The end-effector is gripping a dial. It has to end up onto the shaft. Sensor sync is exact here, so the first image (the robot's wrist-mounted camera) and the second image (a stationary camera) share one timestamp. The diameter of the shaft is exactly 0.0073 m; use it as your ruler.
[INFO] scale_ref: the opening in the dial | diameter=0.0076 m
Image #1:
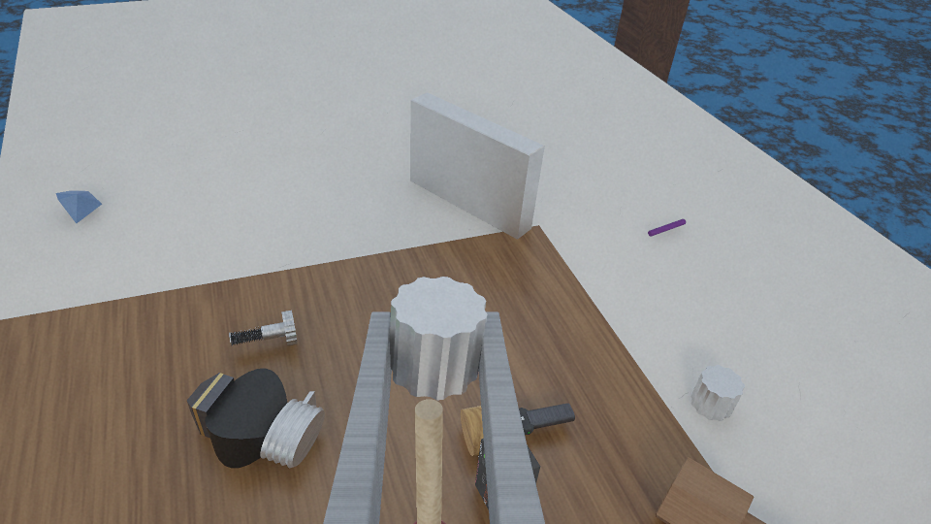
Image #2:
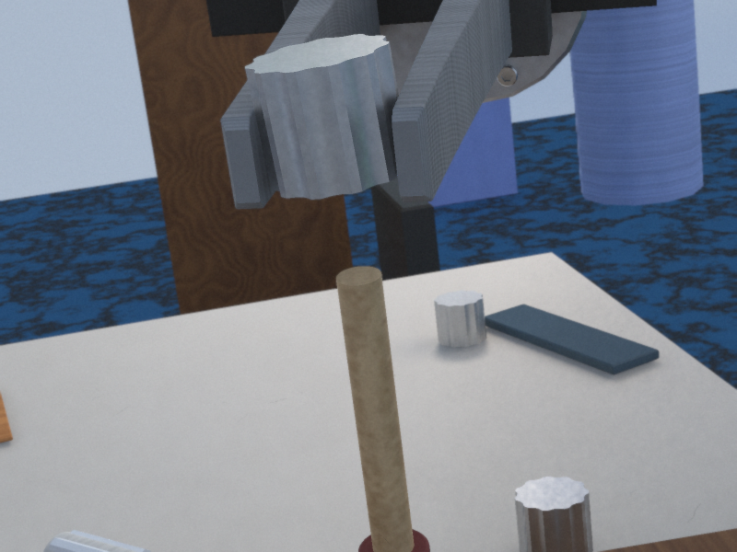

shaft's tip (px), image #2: (358,275)
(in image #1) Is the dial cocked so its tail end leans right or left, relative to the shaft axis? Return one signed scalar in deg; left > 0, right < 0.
-4
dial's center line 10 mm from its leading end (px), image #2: (328,113)
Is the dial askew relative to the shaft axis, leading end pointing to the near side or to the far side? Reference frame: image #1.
far side
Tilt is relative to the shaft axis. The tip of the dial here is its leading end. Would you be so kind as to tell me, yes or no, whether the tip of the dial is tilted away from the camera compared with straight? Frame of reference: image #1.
Yes
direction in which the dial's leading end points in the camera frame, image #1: [-0.10, 0.81, 0.57]
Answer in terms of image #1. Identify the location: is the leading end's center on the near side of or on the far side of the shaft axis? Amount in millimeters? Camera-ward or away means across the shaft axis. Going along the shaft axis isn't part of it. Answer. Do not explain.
1.9 mm to the near side
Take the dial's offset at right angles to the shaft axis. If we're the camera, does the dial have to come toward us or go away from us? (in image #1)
away from us
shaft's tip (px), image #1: (428,409)
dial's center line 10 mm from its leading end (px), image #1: (436,335)
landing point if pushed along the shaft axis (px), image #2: (353,271)
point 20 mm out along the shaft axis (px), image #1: (428,350)
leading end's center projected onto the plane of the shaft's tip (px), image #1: (433,414)
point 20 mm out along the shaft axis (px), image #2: (343,158)
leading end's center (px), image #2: (341,174)
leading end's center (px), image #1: (433,366)
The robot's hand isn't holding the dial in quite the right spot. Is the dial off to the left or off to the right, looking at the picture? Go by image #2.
It's off to the left.
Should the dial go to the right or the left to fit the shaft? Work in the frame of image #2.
It should go to the right.
